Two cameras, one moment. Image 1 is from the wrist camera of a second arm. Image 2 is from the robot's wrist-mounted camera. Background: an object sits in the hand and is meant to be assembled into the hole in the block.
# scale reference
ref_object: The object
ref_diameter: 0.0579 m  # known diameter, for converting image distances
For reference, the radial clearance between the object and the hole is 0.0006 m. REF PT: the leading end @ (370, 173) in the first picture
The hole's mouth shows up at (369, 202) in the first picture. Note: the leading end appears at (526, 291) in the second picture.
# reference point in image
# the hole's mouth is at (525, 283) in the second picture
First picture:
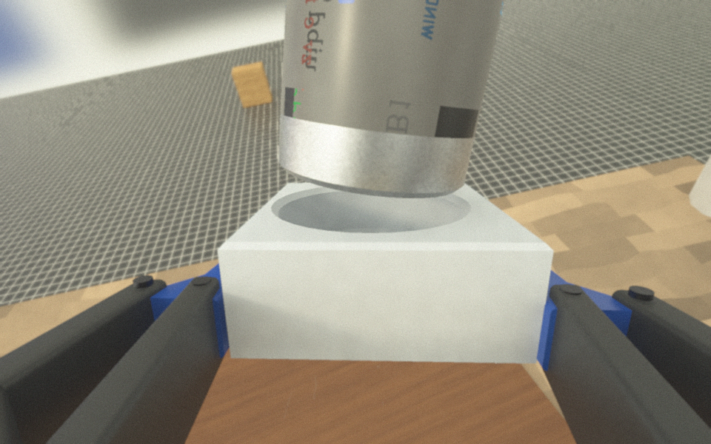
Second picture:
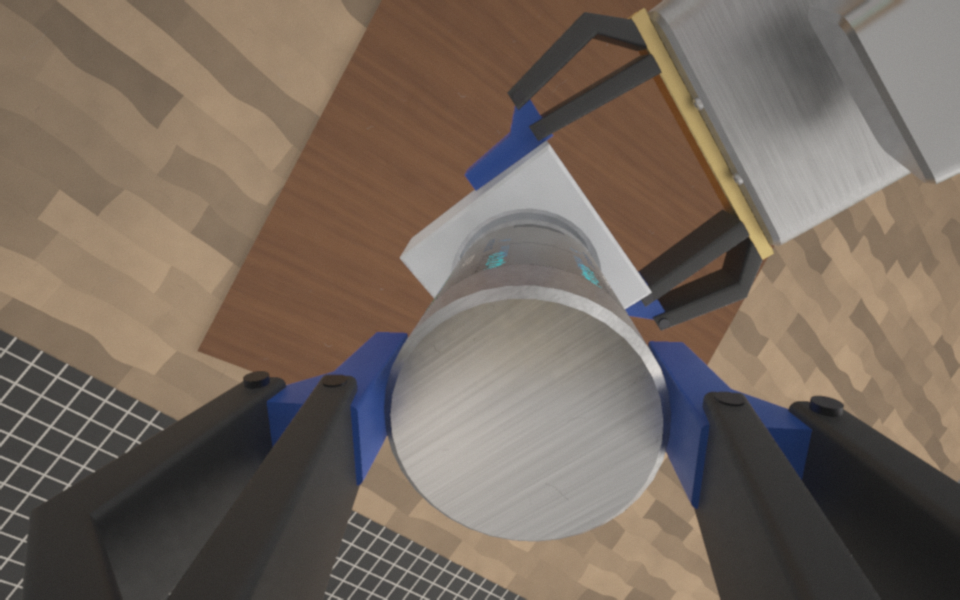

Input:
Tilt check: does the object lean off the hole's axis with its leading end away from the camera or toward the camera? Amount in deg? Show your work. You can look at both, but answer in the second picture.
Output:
Leading end at (526, 291)
50 mm back along its center line: (525, 333)
If it were straight, that would be at (532, 352)
The difference has a component of 18.7 px toward the camera
At about 2.88 px/mm, that's 18.7 / 2.88 = 6.5 mm
Its rear end leans asin(6.5 / 50) = 7° that way, so its leading end points away from the camera
Answer: away, 7 degrees
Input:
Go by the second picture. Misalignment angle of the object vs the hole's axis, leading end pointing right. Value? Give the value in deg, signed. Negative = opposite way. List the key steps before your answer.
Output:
Leading end at (526, 291)
50 mm back along its center line: (525, 333)
If it were straight, that would be at (532, 352)
The difference has a component of 5.3 px left
At about 3.27 px/mm, that's 5.3 / 3.27 = 1.6 mm
Its rear end leans asin(1.6 / 50) = 2° that way, so its leading end points right
Answer: 2
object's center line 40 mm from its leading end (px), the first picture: (388, 35)
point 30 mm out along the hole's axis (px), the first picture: (369, 106)
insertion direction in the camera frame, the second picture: [0.07, -0.39, 0.92]
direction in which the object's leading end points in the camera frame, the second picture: [0.11, -0.27, 0.96]
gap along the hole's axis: 9.4 mm
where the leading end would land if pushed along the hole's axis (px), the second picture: (525, 282)
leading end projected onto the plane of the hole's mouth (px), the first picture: (370, 202)
